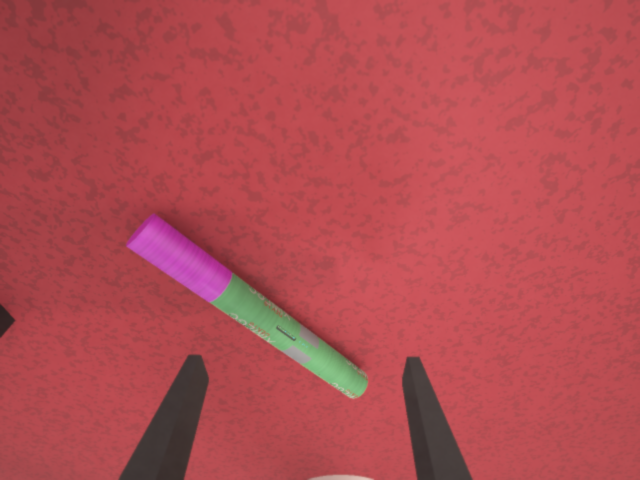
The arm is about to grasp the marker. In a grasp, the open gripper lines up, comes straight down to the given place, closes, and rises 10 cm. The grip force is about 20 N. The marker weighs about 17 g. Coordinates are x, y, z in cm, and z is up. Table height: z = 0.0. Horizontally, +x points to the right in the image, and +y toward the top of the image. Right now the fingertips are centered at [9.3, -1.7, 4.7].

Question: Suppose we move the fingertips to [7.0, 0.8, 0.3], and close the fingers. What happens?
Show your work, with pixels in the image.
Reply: Open fingertips: [166, 234] and [339, 235]
Their height above the table: 0.3 cm
Way in: a finger hits the marker at [156, 257].
Answer: A finger hits the marker on the way in.

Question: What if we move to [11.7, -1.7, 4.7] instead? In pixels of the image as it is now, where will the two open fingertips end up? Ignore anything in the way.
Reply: [272, 367] and [472, 368]

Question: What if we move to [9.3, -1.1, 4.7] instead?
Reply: [201, 355] and [406, 357]

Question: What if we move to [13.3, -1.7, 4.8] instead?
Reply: [315, 370] and [517, 372]

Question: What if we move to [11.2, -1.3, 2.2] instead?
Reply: [265, 307] and [442, 308]
